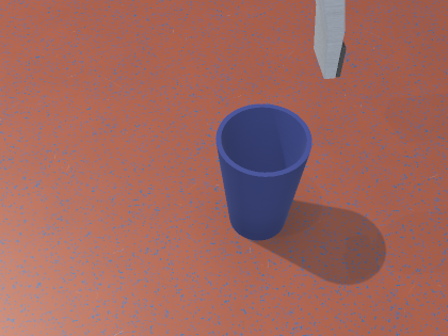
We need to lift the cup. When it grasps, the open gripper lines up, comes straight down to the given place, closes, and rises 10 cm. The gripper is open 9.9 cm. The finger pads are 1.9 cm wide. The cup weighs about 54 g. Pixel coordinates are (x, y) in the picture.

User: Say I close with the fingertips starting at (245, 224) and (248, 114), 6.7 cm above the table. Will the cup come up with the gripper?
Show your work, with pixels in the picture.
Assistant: Way in: clear.
The fingers overlap it by 2.9 cm from their tips.
Width at the pads: 6.1 cm
Once gripped, the pads press on it about 10° from head-on.
Weight: about 54 g
Center of mass: (260, 182), 1.1 cm horizontally from the middle of where it's gripped
The pads can hold that.
Answer: Yes.
